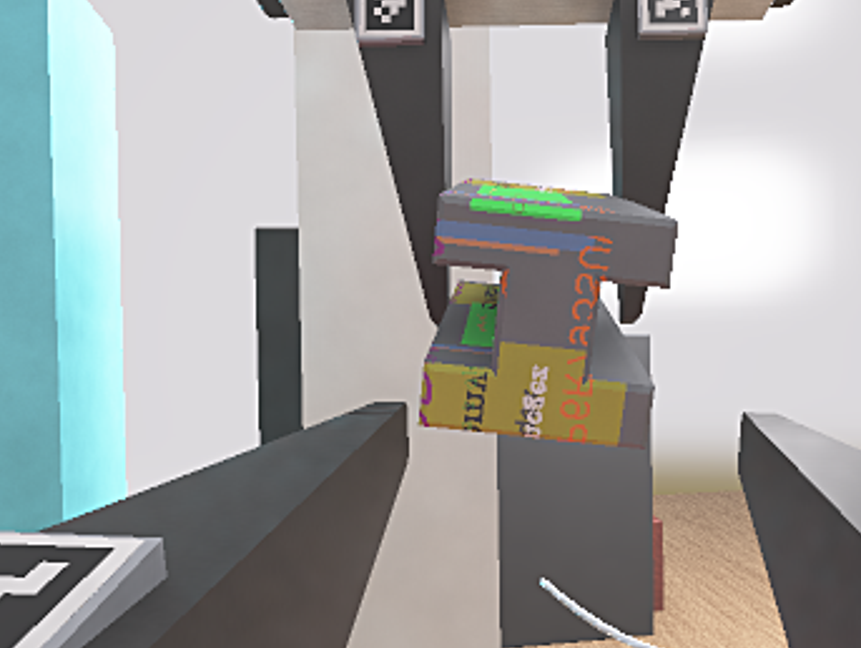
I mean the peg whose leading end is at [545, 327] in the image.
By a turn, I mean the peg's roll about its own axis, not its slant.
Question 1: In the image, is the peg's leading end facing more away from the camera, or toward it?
toward

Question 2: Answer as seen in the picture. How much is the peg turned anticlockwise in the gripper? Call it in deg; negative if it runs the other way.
-7

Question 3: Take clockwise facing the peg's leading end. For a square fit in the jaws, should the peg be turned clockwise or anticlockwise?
anticlockwise
